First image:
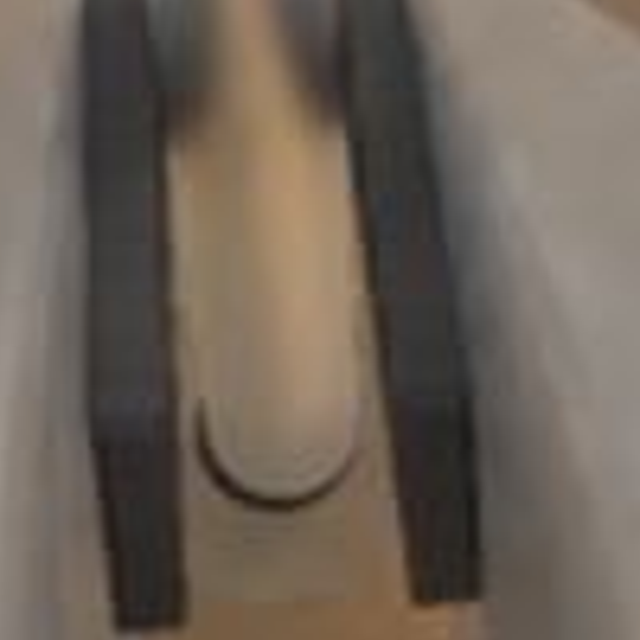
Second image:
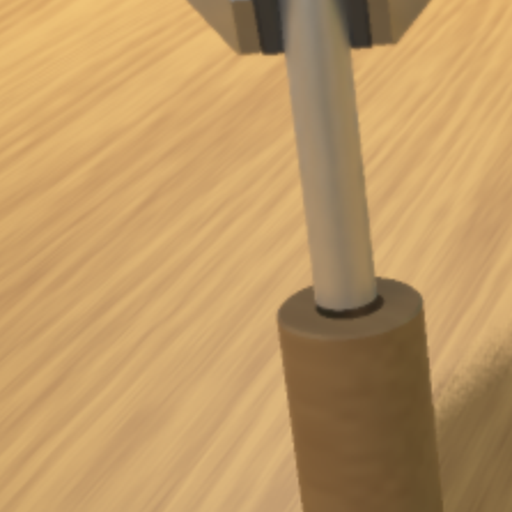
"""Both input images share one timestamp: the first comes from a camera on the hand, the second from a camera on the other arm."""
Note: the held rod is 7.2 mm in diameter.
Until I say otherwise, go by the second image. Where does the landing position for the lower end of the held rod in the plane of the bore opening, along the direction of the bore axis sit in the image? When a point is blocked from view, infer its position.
[347, 304]
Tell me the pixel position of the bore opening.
[350, 304]
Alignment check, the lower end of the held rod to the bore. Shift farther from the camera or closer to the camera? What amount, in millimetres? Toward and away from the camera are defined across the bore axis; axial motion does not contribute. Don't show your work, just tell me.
Closer, 0.1 mm
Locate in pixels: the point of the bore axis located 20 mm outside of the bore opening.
[331, 144]
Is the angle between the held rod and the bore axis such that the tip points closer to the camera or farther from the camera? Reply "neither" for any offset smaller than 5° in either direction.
neither
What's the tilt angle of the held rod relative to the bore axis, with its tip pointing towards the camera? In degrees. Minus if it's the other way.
0
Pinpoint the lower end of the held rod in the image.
[346, 296]
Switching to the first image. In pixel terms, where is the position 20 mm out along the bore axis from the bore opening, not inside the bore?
[258, 245]
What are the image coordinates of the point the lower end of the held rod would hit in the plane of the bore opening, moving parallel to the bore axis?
[283, 431]
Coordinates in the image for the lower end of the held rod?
[282, 423]
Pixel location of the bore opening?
[276, 430]
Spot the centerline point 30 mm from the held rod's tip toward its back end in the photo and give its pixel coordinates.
[254, 123]
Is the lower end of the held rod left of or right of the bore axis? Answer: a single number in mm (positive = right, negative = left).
+0.3
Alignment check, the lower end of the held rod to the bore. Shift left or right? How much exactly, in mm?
Left, 0.3 mm
